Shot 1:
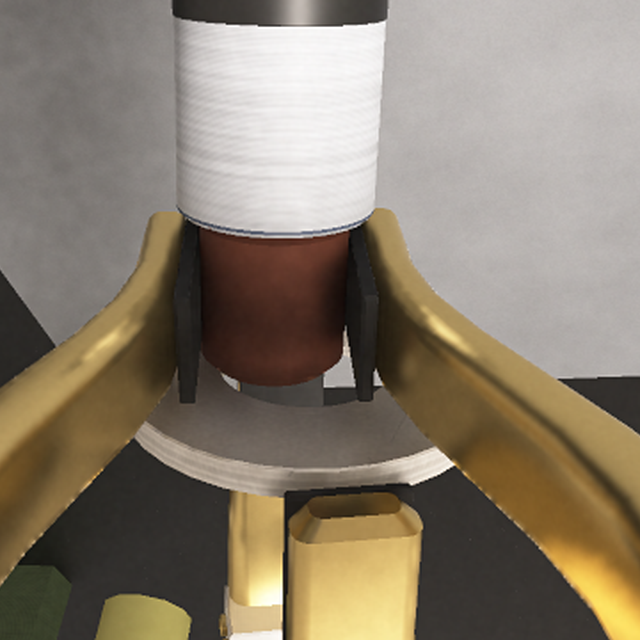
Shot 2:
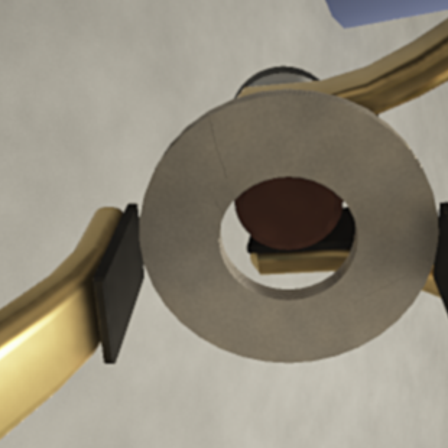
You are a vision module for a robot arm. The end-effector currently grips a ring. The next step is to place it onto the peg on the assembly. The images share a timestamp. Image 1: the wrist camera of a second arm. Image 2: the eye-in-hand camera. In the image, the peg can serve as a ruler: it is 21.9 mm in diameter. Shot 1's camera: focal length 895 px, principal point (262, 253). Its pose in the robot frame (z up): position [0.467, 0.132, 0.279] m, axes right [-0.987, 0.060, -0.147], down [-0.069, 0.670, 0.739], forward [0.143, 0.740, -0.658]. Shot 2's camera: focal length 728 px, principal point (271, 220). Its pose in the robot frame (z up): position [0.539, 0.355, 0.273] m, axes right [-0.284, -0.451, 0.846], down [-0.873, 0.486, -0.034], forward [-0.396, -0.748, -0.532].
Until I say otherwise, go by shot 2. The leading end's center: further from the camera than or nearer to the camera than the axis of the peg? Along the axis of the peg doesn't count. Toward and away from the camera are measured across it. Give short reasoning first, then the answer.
Shot 2: leading end at (288, 230), peg at (289, 204)
Shot 1: leading end at (304, 363), peg at (271, 358)
Let g be the gap along the axis, d the offset away from shot 2's camera, and s the offset to the right in shot 2
s ≈ -0.5 mm
In shot 2 it looks 5.2 mm out along the axis: 0.39 g + 0.92 d = 5.2
In shot 1 it looks 0.5 mm out along the axis: 0.9 g - 0.04 d + 0.44 s = 0.5
Solving: g = 1.0 mm, d = 5.2 mm
Answer: Further
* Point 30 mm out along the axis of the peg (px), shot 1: (268, 522)
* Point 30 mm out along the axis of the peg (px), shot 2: (294, 278)
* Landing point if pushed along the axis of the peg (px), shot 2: (288, 228)
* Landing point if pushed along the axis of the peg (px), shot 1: (304, 357)
